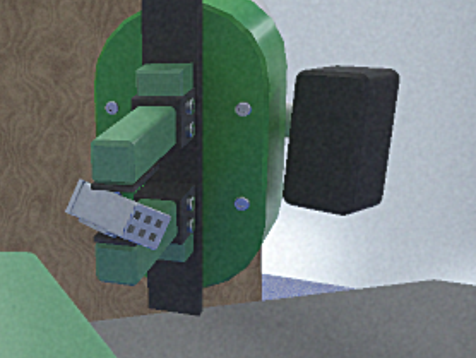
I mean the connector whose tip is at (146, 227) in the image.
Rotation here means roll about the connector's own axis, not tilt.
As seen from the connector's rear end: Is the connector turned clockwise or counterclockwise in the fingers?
counterclockwise

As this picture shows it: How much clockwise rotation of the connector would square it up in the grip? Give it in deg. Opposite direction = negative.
-31
